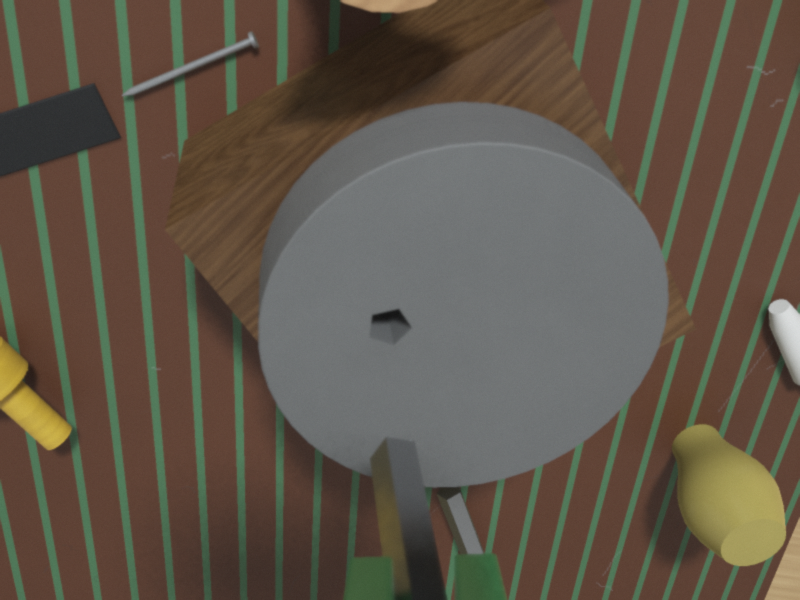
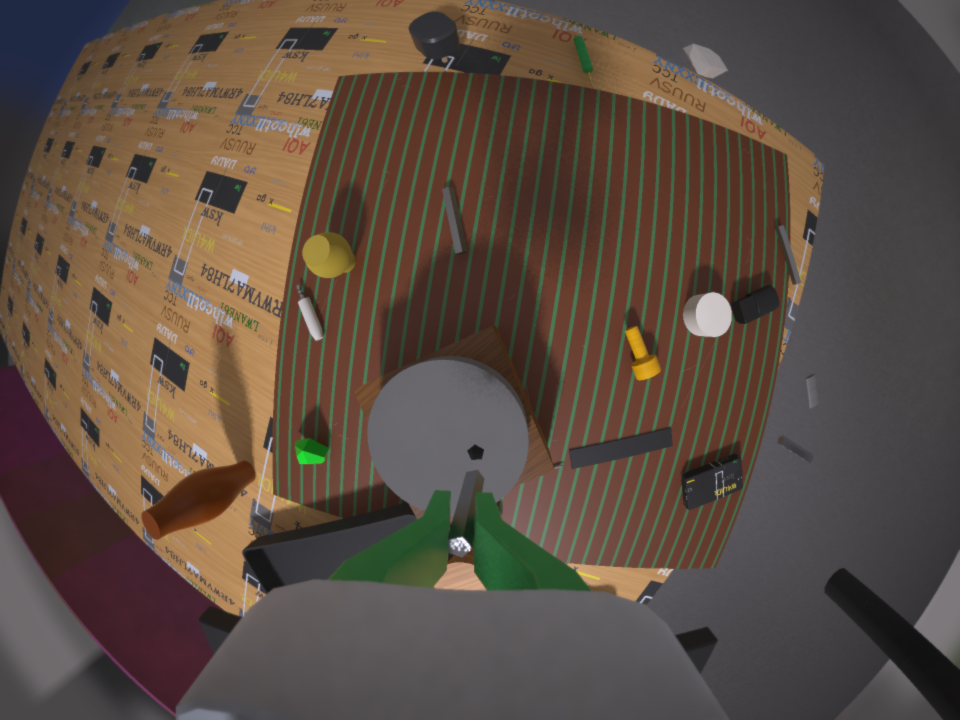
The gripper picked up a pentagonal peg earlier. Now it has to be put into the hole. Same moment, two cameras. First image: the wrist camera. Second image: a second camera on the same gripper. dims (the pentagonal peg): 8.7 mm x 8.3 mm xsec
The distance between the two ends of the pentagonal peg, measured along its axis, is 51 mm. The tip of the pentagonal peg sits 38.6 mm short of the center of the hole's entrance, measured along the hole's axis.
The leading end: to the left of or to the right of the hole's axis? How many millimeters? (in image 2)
Right, 2.7 mm
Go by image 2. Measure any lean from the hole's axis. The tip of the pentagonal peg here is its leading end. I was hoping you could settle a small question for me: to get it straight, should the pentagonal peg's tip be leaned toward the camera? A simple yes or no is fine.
No
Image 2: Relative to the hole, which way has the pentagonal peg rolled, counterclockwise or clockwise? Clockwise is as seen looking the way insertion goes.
Clockwise
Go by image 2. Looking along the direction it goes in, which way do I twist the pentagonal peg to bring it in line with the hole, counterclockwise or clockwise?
Twist it 27° counterclockwise.
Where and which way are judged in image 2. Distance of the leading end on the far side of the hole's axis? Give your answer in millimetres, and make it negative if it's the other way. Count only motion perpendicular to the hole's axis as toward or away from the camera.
-2.1
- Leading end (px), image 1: [395, 455]
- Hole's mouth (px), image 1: [389, 326]
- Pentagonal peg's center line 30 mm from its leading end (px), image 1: [415, 577]
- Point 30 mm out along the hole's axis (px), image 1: [405, 416]
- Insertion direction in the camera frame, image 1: [-0.12, -0.53, 0.84]
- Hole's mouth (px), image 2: [475, 452]
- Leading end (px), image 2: [474, 477]
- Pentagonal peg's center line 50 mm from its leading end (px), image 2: [458, 546]
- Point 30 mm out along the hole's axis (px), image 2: [469, 473]
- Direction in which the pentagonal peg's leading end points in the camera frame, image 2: [0.09, -0.17, 0.98]
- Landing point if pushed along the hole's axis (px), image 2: [481, 450]
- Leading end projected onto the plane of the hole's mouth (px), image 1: [375, 333]
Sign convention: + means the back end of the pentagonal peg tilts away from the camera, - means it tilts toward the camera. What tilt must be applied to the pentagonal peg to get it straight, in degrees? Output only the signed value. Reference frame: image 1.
+5
